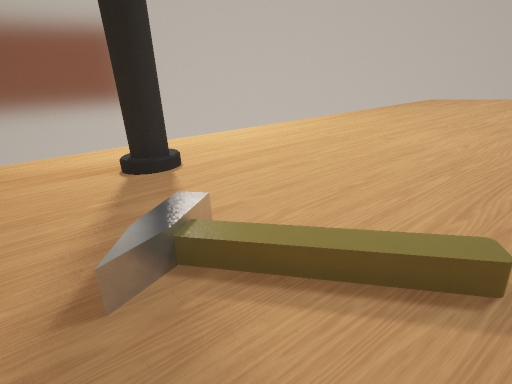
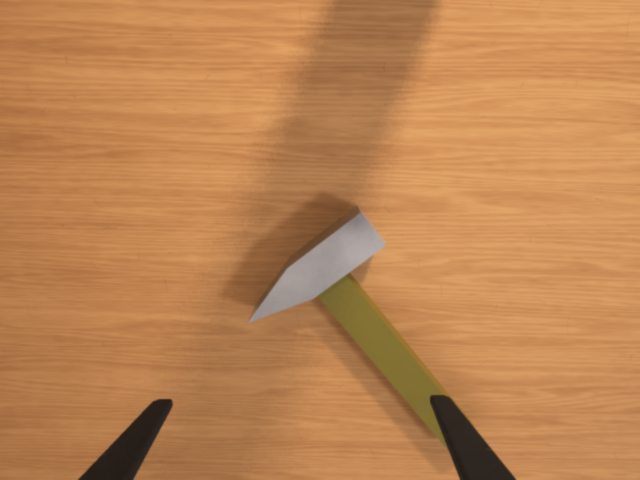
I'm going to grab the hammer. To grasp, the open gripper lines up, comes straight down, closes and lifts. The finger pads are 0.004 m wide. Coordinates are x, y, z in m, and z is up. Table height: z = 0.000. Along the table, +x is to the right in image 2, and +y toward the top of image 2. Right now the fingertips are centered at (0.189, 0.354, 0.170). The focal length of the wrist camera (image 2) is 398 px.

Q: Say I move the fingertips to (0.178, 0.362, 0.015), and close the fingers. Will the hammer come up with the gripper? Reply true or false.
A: false

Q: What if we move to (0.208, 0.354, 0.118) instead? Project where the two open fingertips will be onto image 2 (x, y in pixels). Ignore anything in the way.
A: (249, 333) and (440, 330)

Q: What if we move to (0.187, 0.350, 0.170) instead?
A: (168, 411) and (423, 408)

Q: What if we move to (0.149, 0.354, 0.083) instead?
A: (157, 303) and (319, 300)
